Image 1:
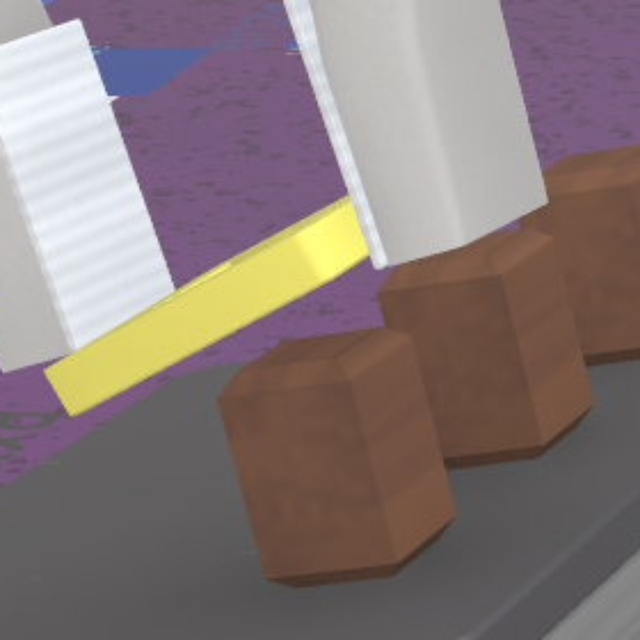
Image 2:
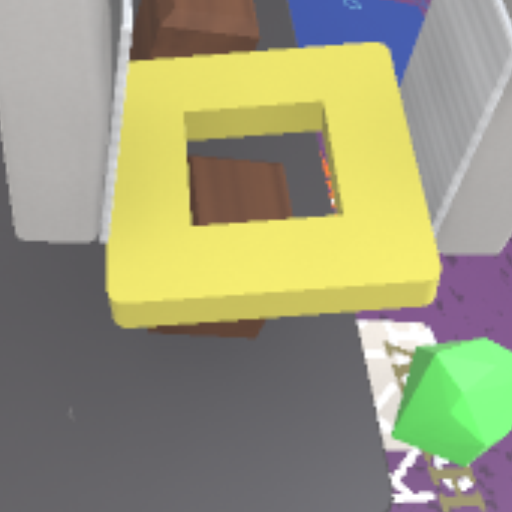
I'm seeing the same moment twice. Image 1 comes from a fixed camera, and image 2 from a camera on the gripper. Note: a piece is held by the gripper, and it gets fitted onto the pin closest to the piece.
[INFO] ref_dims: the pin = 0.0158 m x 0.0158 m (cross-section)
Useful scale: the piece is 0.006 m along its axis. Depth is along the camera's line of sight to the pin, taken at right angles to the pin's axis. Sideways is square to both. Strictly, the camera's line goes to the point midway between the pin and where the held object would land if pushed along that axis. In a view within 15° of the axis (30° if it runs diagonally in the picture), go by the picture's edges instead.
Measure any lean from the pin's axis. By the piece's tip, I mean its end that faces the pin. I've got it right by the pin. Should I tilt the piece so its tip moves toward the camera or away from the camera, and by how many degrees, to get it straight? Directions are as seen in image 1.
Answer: Tip away from the camera, 8°
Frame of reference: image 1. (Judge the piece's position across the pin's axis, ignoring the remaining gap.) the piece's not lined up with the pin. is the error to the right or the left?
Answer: to the left
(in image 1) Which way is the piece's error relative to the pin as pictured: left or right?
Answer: Left
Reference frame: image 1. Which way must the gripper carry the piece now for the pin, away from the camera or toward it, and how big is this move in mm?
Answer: Away from the camera, 4 mm.
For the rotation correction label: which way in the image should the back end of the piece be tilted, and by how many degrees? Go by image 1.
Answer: Right, 15°
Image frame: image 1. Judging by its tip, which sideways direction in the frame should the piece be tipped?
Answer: Left
